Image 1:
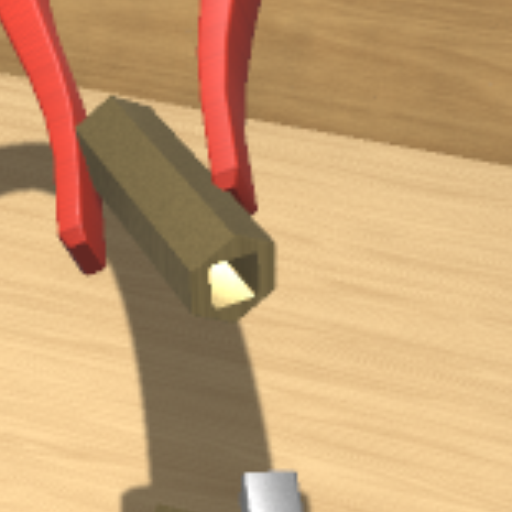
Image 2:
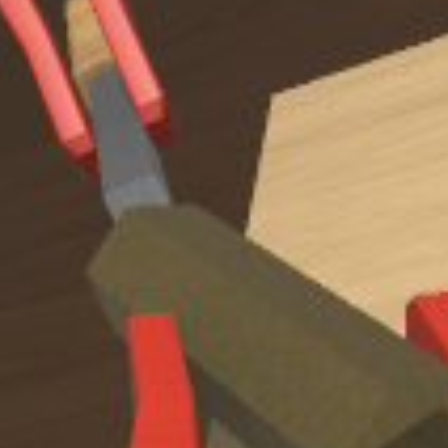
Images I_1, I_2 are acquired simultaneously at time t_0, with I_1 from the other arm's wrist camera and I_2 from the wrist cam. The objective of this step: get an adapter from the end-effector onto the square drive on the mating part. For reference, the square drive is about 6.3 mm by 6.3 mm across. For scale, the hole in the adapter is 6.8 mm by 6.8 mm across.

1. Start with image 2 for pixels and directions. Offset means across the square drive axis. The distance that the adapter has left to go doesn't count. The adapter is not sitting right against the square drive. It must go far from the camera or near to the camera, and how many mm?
Far from the camera, by 4 mm.

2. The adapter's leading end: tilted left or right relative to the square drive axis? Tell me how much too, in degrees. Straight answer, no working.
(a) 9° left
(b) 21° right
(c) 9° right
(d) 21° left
d

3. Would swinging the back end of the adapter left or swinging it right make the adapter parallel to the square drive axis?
left

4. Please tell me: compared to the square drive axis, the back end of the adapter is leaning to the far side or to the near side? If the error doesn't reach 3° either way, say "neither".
far side
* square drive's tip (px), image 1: (267, 487)
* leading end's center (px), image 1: (234, 281)
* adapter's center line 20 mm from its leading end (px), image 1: (172, 207)
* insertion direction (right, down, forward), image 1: [0.06, 0.83, -0.55]
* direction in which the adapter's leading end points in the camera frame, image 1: [0.37, 0.65, -0.67]
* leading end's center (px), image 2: (152, 266)
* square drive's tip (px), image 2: (140, 208)
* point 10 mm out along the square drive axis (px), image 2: (146, 236)
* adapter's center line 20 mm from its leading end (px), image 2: (261, 348)
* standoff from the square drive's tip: 30 mm
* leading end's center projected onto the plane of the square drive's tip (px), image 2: (133, 178)
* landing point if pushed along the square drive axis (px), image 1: (263, 470)
